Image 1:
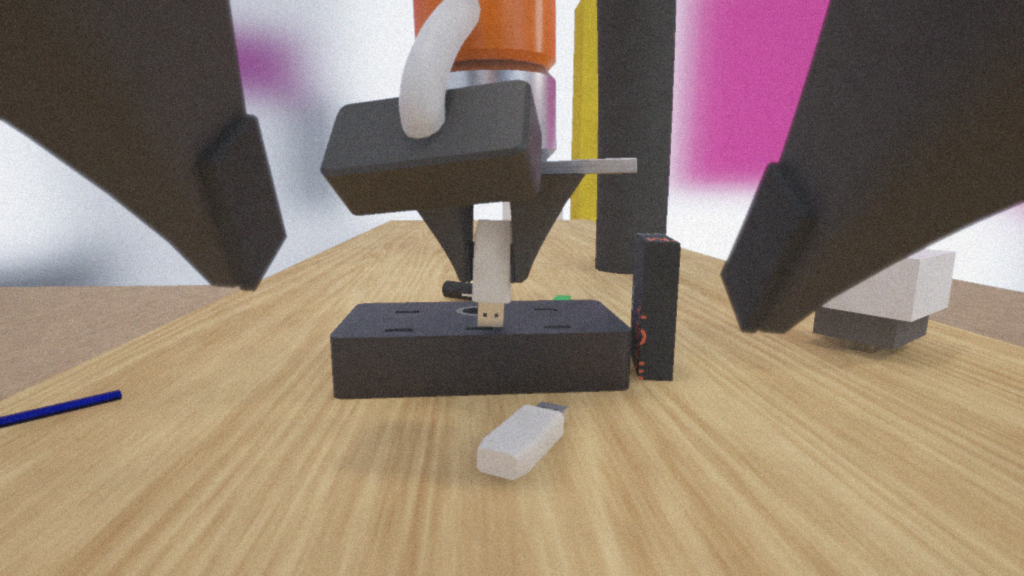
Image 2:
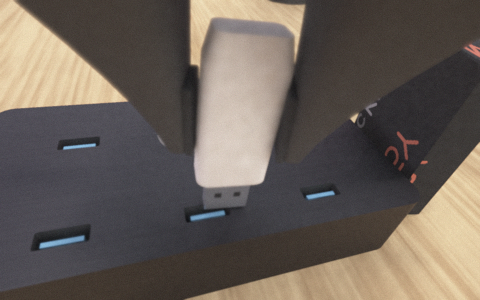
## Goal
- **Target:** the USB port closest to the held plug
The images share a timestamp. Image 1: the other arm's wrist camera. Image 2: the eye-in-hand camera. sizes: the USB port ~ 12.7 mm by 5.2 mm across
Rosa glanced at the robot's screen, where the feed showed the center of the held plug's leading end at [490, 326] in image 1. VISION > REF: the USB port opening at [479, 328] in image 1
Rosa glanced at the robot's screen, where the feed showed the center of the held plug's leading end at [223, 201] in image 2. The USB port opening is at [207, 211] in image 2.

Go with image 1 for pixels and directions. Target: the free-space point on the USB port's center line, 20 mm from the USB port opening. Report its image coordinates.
[478, 286]
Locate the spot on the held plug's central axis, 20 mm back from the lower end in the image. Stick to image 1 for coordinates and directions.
[492, 283]
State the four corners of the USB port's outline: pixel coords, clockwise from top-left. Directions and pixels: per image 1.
[465, 327], [492, 326], [493, 329], [465, 330]
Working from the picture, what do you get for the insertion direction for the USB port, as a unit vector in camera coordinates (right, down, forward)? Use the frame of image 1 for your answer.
[0.00, 0.98, 0.19]
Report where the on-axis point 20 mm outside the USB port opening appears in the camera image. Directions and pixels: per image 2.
[209, 160]
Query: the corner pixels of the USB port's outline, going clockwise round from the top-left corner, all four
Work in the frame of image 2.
[183, 207], [226, 200], [231, 214], [186, 223]
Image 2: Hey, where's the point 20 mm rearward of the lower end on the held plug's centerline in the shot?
[232, 149]
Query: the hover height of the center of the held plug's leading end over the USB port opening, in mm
1
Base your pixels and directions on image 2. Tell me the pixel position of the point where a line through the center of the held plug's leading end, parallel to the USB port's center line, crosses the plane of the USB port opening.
[223, 203]
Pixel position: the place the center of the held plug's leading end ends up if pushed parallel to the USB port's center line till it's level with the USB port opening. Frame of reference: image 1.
[490, 327]
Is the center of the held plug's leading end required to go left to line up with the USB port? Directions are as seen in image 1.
yes
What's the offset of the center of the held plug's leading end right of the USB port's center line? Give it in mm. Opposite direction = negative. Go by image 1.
+5
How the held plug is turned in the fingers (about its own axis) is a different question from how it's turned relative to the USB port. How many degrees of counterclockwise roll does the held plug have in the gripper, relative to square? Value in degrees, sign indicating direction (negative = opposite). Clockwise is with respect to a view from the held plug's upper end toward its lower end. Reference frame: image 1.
+14.6
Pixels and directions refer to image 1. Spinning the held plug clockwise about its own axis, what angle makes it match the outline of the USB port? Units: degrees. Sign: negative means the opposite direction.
-4.3
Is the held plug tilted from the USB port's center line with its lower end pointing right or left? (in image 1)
left
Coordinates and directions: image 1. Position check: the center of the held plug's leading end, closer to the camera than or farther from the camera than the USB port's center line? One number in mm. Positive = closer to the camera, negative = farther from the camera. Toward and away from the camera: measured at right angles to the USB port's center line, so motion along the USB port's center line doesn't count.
-2
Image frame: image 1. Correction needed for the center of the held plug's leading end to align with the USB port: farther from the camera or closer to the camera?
closer
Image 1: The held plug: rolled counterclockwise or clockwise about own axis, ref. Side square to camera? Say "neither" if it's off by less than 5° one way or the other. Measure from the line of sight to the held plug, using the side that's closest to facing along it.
neither
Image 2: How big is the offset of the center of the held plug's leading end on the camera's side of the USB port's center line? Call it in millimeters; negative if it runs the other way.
-3
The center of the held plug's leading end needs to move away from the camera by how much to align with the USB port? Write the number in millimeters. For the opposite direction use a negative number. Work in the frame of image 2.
-3
